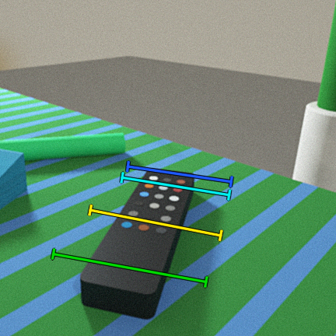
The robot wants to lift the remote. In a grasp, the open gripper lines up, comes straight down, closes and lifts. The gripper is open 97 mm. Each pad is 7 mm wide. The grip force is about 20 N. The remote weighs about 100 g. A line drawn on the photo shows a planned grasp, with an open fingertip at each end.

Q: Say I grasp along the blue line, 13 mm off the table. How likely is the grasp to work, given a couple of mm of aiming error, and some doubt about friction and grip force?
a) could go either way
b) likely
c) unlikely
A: c
